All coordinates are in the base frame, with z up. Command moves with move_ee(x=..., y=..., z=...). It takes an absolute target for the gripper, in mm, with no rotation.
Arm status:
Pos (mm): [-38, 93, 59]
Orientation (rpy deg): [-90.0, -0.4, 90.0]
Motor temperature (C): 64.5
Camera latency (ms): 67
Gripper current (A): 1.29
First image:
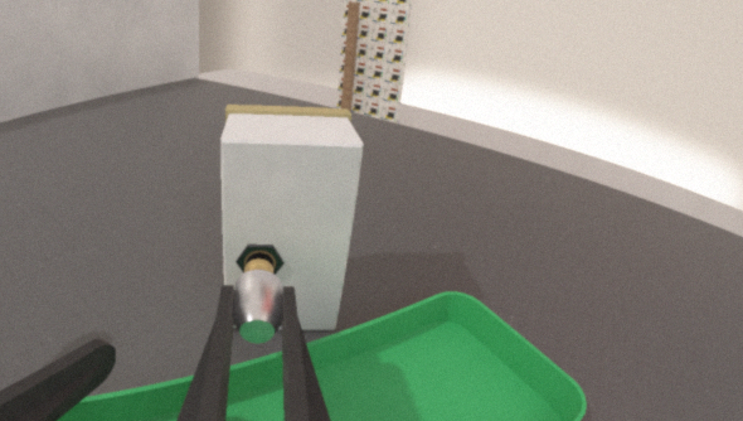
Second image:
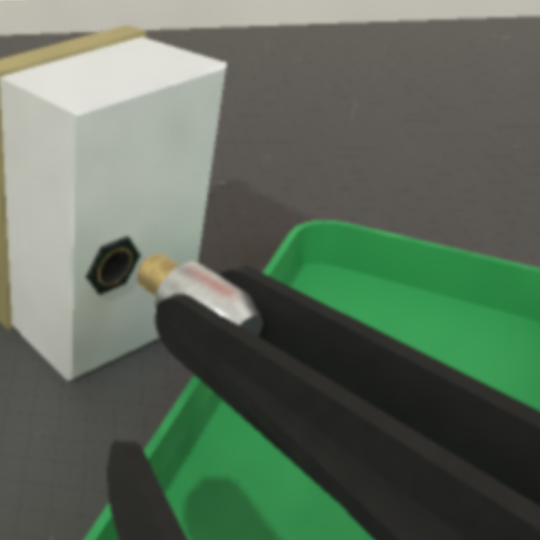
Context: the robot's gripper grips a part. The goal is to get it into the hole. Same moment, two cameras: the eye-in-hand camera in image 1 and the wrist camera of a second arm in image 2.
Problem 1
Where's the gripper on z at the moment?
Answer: 59 mm
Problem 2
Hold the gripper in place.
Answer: move_ee(x=-38, y=93, z=59)
